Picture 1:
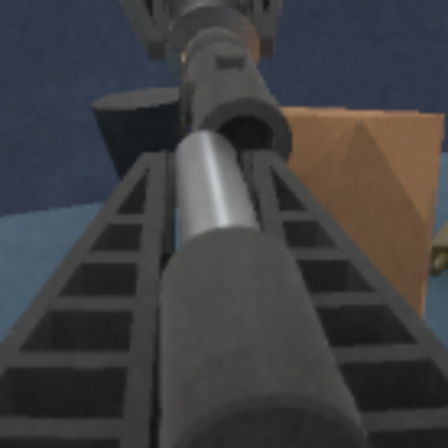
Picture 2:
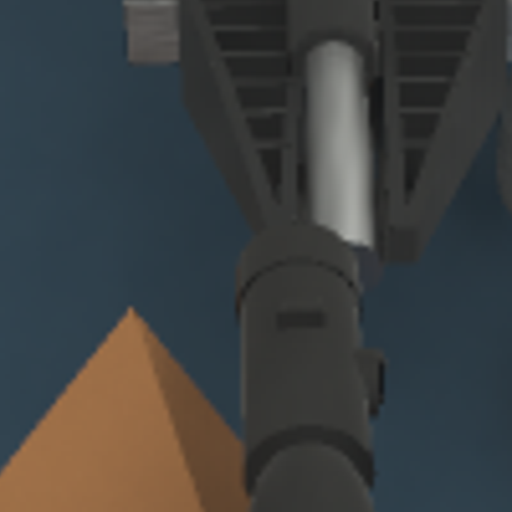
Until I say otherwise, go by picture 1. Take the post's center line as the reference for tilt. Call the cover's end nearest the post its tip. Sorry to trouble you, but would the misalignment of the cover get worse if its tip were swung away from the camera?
Yes

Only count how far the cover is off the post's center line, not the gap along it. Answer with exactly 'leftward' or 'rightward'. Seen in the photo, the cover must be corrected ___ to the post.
leftward

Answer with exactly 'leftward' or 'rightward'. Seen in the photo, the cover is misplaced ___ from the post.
rightward

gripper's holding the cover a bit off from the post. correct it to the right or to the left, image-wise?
to the left
